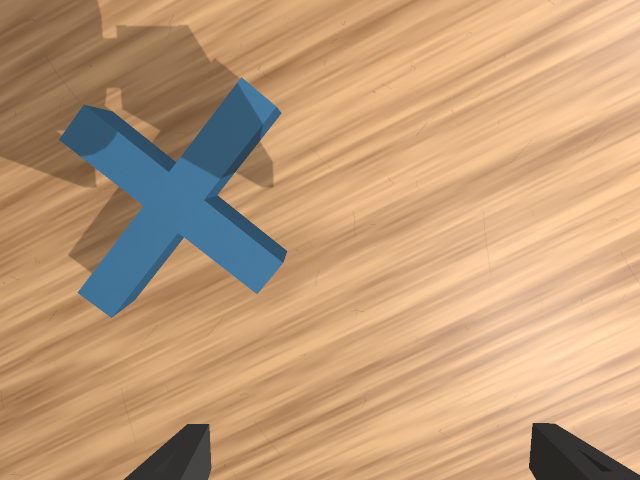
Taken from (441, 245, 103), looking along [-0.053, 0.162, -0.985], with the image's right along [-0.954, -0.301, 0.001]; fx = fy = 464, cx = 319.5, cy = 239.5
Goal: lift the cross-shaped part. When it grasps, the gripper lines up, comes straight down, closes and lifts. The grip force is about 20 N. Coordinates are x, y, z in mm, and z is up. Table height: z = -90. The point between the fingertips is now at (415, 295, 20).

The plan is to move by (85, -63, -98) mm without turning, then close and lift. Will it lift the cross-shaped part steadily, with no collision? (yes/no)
no

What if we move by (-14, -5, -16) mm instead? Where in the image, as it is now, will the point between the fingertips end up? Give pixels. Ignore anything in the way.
(429, 403)

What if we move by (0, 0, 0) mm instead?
(368, 445)

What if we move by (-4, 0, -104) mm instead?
(352, 297)

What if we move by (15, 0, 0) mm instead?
(299, 425)

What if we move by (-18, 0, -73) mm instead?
(397, 334)

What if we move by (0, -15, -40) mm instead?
(371, 312)
